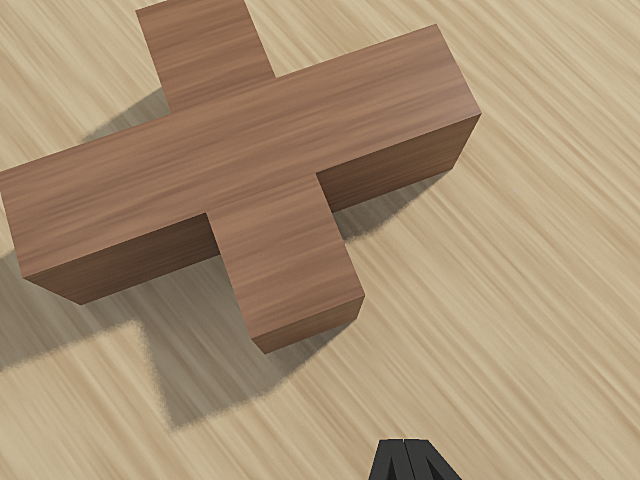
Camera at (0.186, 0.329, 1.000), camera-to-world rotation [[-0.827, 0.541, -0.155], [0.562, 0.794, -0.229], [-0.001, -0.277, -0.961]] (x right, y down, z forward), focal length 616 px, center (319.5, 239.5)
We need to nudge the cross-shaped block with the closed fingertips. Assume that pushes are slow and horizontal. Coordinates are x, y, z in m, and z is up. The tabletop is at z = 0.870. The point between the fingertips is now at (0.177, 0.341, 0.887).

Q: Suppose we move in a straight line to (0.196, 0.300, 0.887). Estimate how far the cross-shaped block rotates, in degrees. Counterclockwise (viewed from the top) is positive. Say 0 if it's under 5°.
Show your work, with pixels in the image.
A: The push goes from (403, 451) to (185, 316).
In the image, it goes mostly left.
The center of mass is at (250, 171). Projected to the push's height, it's at (248, 163).
The push's line passes below the center of mass.
Pushing left, below the center of mass, turns it clockwise.
Answer: -15
